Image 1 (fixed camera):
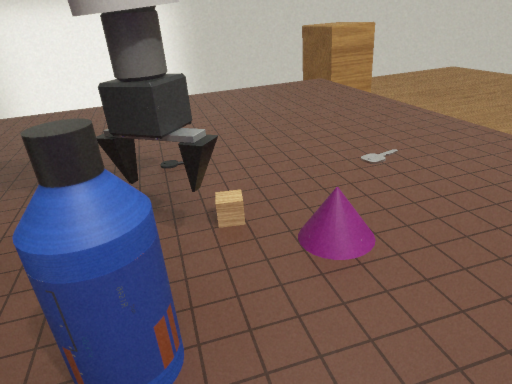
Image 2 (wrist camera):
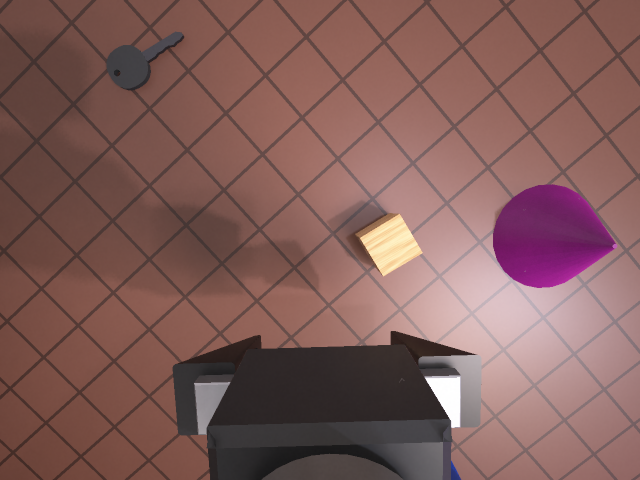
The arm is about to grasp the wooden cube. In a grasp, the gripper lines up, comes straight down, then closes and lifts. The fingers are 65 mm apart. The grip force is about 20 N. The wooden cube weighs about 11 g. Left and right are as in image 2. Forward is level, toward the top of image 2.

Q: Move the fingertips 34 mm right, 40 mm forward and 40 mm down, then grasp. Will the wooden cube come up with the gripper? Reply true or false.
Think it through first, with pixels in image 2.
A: Open fingertips: [327, 253] and [432, 250]
Their height above the table: 13 mm
Way in: clear.
The fingers overlap it by 13 mm from their tips.
Width at the pads: 32 mm
Once gripped, the pads press on it about 10° from head-on.
Weight: about 11 g
Center of mass: [386, 242], 6 mm horizontally from the middle of where it's gripped
The pads can hold that.
Answer: true

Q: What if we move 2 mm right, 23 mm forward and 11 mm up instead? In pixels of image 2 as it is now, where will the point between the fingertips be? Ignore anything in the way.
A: [331, 303]

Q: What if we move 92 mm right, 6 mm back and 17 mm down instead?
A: [491, 340]

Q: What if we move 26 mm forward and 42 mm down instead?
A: [324, 273]

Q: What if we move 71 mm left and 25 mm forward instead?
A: [182, 292]
